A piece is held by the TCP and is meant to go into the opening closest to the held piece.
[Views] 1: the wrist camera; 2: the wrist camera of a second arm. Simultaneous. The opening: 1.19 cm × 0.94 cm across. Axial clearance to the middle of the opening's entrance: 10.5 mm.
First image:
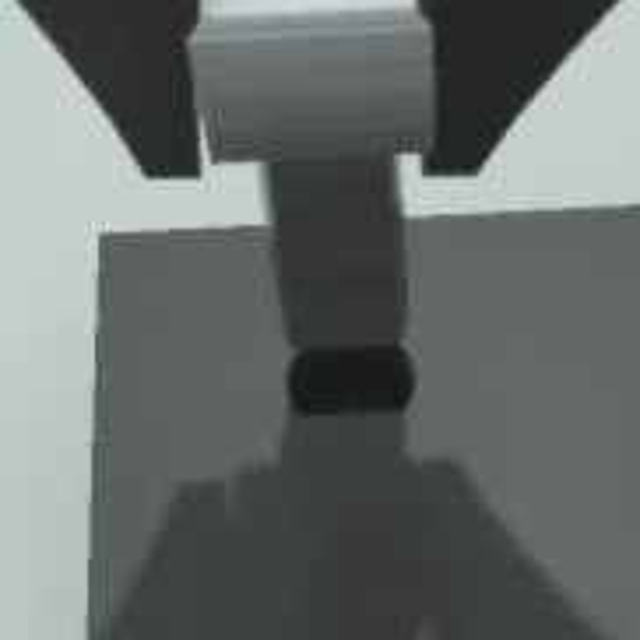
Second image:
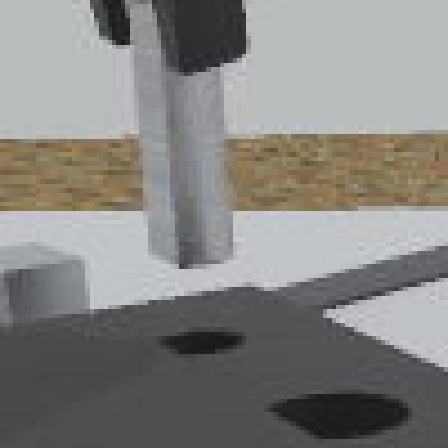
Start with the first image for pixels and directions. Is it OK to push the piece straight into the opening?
Yes. It's lined up and straight, so guide it straight in.
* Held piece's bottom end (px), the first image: (345, 319)
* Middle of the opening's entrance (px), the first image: (350, 380)
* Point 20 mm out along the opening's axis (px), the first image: (337, 255)
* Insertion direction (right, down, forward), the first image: [0.00, 0.44, 0.90]
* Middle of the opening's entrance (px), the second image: (196, 341)
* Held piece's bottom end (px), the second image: (188, 258)
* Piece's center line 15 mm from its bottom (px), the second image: (178, 134)
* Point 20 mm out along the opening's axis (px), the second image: (183, 180)
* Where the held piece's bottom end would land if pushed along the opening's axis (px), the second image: (195, 342)
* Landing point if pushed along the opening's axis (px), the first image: (351, 381)
